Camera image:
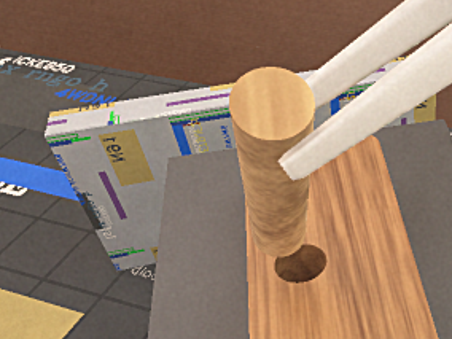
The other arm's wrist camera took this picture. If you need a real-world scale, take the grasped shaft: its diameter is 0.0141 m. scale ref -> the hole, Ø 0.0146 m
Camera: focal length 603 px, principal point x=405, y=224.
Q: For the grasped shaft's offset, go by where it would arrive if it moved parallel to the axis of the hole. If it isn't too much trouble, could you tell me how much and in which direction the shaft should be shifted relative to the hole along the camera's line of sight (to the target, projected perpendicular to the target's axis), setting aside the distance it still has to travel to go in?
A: 2.2 mm toward the camera

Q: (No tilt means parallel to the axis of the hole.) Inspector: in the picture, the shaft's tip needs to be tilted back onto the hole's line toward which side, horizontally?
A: Right

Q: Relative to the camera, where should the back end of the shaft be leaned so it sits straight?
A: Away from the camera

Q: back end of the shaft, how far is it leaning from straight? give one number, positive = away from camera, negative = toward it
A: -27.3°
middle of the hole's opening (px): x=300, y=262
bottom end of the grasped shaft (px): x=279, y=231
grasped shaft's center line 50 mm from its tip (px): x=274, y=145
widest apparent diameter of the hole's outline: 53 px
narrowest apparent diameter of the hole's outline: 38 px
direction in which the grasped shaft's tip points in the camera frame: [-0.18, 0.34, 0.92]
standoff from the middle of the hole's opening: 11.3 mm
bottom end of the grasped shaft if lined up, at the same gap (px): x=294, y=234
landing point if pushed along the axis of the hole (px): x=285, y=260
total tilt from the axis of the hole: 27.5°
